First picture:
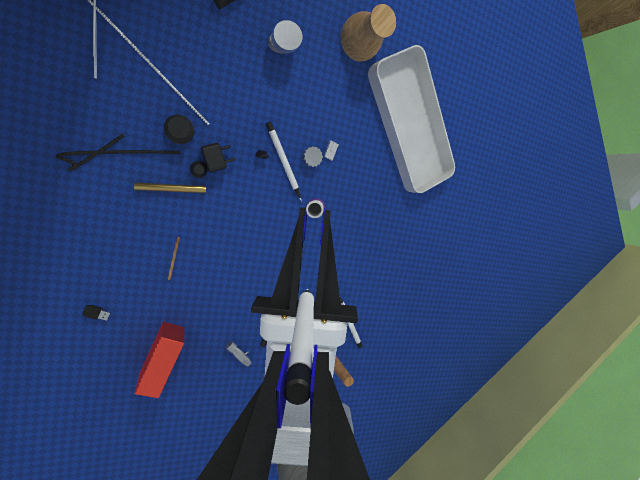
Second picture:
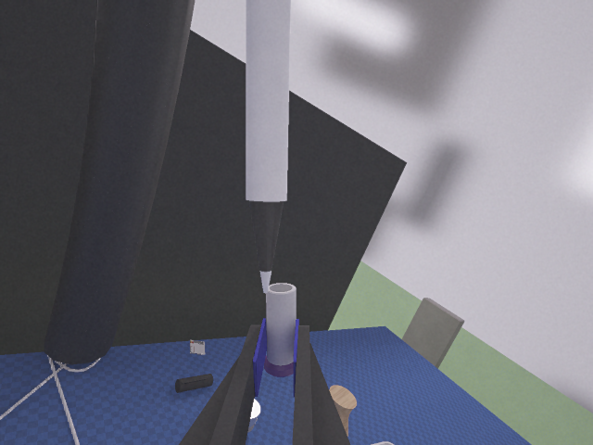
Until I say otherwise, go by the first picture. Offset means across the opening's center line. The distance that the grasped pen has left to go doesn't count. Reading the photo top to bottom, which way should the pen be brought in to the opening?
Toward the top
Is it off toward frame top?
No
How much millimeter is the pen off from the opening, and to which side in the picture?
5 mm to the left
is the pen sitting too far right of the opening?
no
